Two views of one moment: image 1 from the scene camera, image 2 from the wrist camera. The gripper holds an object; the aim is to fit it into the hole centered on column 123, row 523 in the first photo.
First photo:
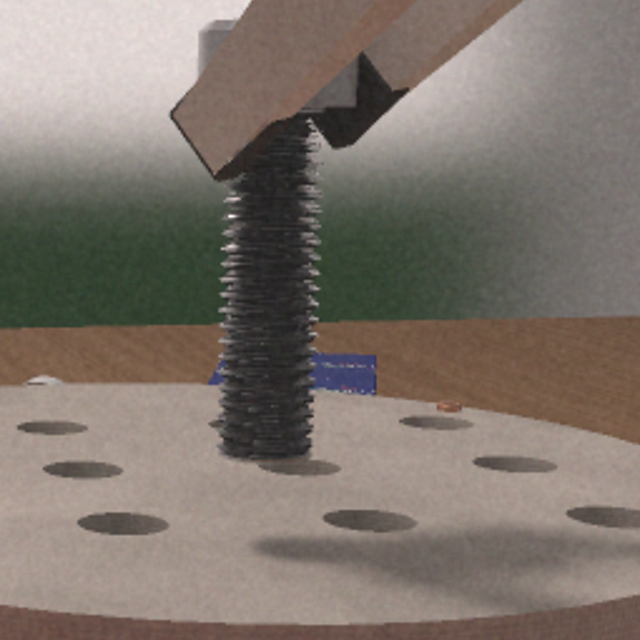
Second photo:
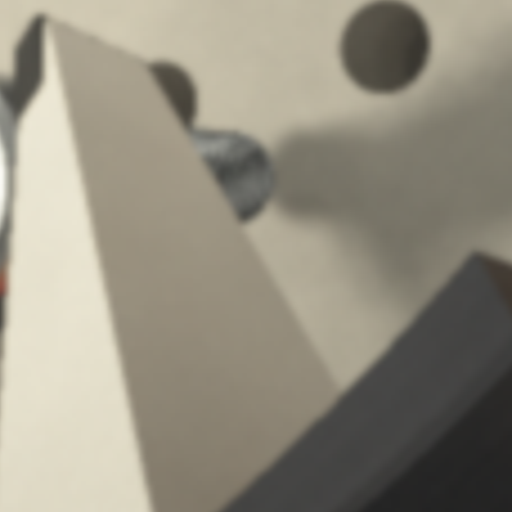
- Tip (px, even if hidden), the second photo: (232, 178)

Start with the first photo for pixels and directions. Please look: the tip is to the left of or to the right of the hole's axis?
Right

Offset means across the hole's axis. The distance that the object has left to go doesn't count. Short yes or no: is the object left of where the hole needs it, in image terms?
No
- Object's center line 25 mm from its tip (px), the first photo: (267, 336)

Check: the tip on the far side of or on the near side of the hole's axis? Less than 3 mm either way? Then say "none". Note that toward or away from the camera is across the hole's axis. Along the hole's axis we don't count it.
Near side

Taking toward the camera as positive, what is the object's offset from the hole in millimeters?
15 mm
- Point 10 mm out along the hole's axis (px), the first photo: (123, 479)
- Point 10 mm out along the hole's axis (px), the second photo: (137, 101)

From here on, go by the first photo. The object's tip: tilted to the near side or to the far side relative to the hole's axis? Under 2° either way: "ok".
ok
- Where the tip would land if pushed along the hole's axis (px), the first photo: (260, 547)
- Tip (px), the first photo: (263, 455)
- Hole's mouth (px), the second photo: (159, 104)
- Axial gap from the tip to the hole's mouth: 20 mm
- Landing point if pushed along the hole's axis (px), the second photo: (272, 176)

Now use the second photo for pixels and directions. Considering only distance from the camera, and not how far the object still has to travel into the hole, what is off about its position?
It is too close to the camera
